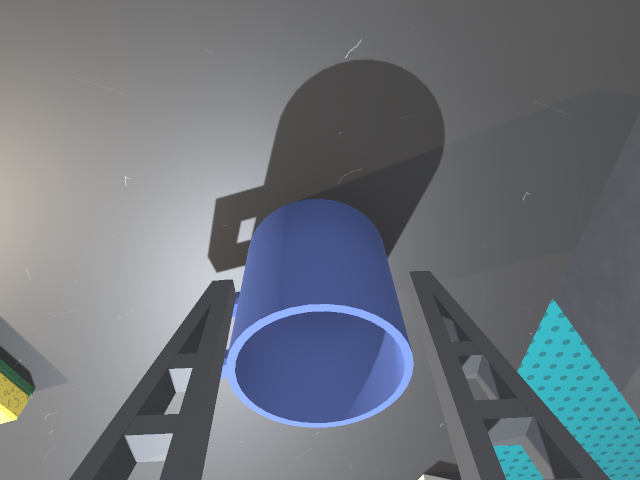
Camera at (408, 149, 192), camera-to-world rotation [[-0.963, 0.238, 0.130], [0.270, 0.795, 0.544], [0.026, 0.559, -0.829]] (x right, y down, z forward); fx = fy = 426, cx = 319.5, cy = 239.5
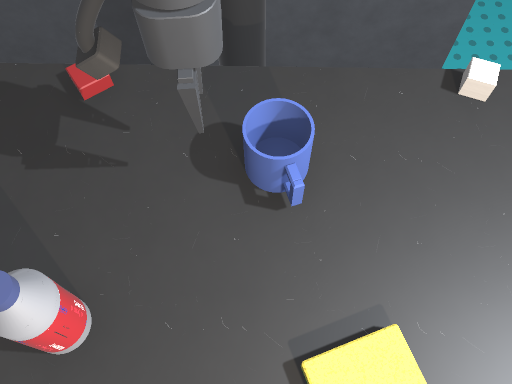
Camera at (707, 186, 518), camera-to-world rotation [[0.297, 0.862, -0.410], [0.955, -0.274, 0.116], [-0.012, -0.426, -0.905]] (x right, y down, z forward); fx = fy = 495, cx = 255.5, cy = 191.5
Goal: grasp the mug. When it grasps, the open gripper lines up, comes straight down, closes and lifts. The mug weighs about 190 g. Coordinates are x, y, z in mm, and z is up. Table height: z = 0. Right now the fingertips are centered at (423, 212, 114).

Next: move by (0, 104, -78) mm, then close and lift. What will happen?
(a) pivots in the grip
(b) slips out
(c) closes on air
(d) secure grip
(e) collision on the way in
d

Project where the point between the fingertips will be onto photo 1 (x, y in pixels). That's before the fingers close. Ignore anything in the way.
(371, 335)

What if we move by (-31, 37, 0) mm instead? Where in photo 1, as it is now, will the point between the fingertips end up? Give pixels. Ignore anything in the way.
(464, 357)

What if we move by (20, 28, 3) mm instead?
(280, 382)

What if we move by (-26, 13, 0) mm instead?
(439, 298)

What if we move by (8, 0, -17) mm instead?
(292, 249)

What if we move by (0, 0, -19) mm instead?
(319, 238)

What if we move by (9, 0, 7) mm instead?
(283, 312)

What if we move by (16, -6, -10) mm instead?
(254, 254)
